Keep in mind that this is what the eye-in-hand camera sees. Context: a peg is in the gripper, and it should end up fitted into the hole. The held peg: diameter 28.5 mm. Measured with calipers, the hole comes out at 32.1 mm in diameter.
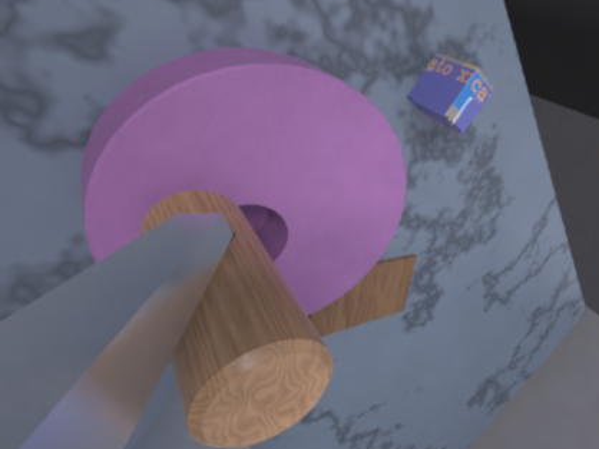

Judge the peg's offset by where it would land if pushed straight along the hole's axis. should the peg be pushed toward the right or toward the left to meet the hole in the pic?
toward the right

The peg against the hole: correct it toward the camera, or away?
away

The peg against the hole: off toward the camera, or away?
toward the camera

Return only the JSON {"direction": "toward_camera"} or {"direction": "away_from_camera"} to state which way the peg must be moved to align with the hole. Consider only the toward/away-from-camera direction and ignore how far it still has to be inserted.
{"direction": "away_from_camera"}
